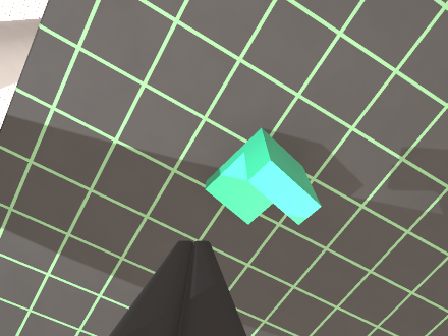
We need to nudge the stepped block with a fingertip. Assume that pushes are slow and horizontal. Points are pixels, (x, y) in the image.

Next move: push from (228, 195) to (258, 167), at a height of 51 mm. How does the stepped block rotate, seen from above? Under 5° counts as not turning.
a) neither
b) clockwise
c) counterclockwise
b
